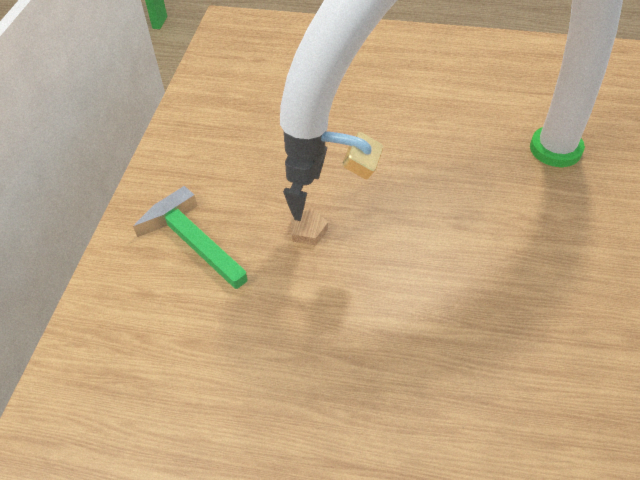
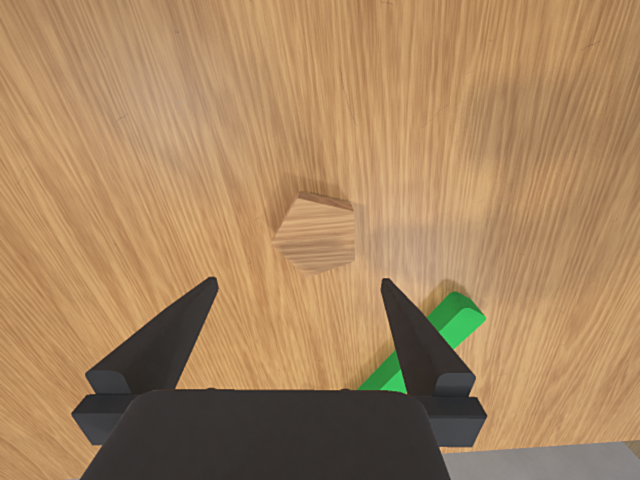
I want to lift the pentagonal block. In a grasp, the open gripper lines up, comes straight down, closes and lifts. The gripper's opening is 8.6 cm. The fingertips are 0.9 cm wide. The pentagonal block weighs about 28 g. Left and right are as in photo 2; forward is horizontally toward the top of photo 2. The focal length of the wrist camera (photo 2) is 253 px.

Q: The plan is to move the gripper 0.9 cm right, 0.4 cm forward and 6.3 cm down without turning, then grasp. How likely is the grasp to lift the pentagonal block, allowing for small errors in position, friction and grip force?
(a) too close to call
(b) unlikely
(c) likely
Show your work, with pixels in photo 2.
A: Open fingertips: (260, 229) and (375, 230)
Their height above the table: 0.4 cm
Way in: clear.
The fingers overlap it by 1.4 cm from their tips.
Width at the pads: 5.8 cm
Once gripped, the pads press on it head-on.
Weight: about 28 g
Center of mass: (316, 234), 0.3 cm horizontally from the middle of where it's gripped
The pads can hold that.
Answer: c

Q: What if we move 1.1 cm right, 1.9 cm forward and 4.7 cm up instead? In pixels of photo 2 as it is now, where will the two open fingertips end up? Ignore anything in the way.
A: (187, 320) and (452, 322)
